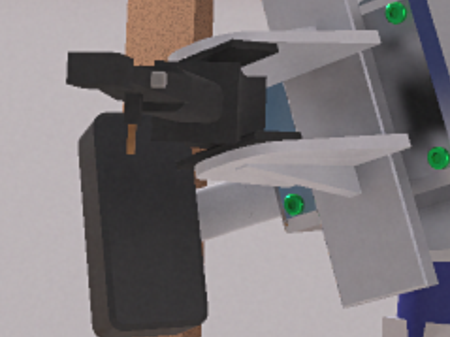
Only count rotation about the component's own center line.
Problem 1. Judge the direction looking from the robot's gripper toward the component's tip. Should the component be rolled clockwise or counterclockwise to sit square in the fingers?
Clockwise
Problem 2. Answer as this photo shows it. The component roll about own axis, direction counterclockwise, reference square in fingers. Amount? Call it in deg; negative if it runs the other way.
-17.6
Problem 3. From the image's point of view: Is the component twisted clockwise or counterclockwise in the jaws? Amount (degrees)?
Clockwise, 17.6°
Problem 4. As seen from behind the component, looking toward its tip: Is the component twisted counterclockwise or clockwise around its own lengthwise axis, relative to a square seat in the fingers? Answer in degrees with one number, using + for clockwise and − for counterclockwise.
-17.6
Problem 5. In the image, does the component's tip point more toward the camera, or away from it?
Toward
